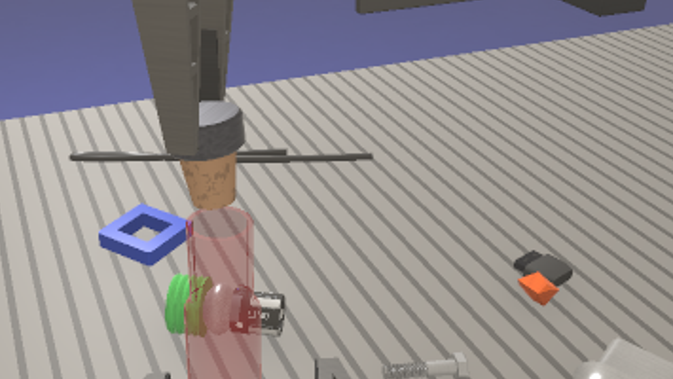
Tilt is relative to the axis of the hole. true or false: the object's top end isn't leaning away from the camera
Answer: false

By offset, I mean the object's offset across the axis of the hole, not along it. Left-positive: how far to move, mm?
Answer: -1 mm

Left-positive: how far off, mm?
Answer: 1 mm

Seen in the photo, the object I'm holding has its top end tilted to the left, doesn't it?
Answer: Yes
